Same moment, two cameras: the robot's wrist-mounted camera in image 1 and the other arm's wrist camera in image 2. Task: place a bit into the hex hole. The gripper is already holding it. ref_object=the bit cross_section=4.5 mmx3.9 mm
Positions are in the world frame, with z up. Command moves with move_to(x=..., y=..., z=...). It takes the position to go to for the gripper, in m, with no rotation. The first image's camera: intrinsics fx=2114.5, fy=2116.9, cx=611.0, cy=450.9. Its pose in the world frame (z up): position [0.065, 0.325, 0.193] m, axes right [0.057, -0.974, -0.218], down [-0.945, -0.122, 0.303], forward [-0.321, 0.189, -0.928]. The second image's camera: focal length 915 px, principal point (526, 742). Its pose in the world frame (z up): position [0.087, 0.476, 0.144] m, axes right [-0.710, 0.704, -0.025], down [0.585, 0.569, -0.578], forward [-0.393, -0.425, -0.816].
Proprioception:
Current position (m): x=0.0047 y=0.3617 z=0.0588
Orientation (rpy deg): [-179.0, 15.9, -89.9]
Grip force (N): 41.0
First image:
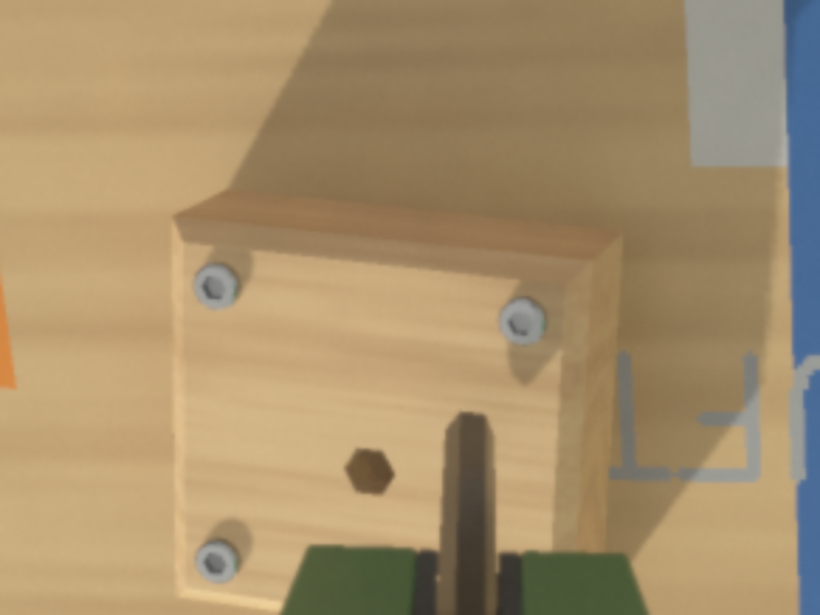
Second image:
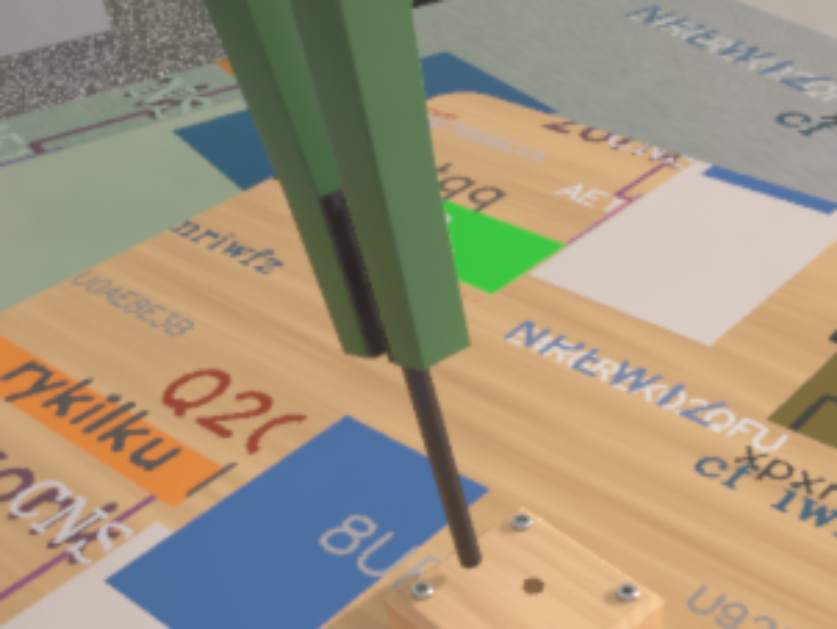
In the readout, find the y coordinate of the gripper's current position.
0.3617 m

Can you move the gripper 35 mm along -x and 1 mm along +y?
move_to(x=-0.0303, y=0.3627, z=0.0588)

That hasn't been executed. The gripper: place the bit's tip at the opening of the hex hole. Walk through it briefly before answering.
Now at x=0.0047 y=0.3617 z=0.0588
Move by x=-0.0063 y=0.0105 z=-0.0032
x: 0.0047 - 0.0063 = -0.0016
y: 0.3617 + 0.0105 = 0.3722
z: 0.0588 - 0.0032 = 0.0556
Answer: move_to(x=-0.0016, y=0.3722, z=0.0556)
